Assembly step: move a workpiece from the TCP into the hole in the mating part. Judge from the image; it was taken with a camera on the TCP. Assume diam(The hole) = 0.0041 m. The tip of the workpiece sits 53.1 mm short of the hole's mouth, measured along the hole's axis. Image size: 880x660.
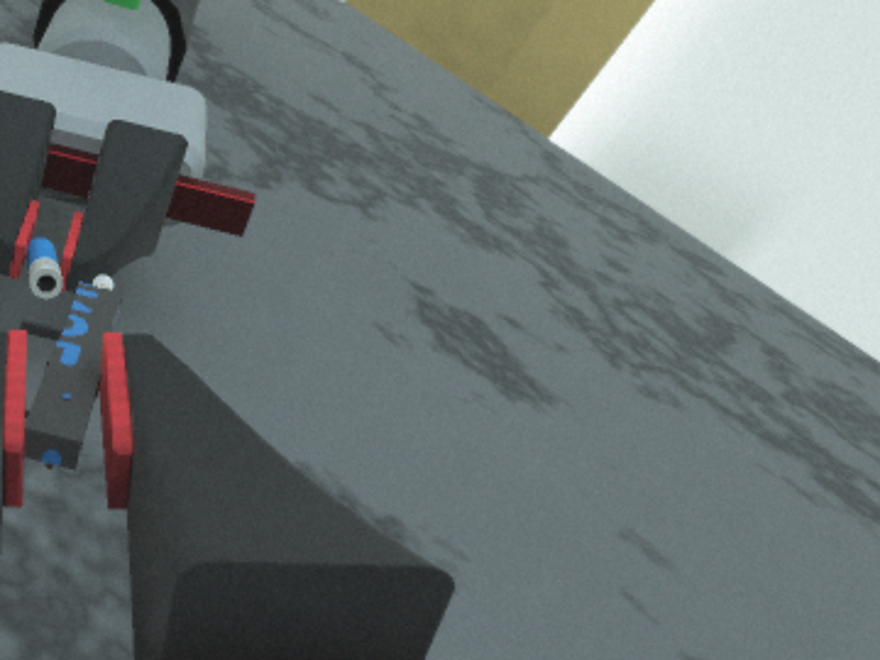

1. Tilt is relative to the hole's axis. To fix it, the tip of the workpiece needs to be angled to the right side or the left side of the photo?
It needs to be angled to the left side.
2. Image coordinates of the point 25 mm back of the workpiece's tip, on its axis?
[84, 341]
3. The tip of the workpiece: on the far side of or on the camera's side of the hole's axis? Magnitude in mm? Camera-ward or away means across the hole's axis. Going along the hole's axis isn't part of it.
17 mm to the camera's side
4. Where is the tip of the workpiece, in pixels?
[103, 284]
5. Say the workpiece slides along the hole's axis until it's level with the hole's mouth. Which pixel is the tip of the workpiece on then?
[73, 202]
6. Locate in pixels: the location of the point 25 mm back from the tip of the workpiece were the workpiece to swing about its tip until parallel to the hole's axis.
[124, 342]
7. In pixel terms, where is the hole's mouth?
[46, 283]
